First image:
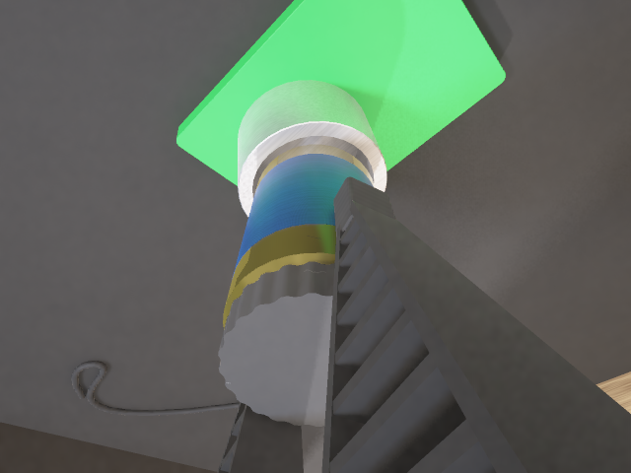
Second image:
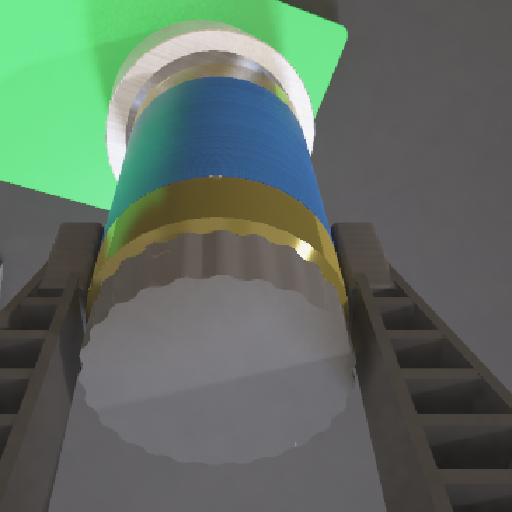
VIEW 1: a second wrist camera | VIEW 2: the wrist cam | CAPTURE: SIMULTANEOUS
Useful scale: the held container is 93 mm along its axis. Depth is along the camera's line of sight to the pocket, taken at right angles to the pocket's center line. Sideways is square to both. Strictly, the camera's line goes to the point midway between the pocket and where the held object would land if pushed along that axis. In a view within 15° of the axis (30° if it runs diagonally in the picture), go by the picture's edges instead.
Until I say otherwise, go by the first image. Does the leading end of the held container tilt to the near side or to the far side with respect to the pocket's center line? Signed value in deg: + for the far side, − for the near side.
+13
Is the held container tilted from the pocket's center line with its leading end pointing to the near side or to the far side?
Far side
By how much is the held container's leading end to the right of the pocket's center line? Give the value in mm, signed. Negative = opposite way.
0
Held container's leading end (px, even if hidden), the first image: (315, 199)
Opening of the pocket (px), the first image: (314, 189)
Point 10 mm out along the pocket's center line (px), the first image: (317, 203)
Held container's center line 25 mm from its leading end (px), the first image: (315, 229)
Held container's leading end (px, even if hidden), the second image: (217, 142)
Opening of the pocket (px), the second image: (212, 138)
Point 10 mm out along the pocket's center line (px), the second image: (216, 146)
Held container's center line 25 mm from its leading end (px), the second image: (217, 184)
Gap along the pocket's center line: 6 mm
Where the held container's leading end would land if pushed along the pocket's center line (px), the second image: (215, 137)
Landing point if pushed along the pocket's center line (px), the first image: (313, 191)
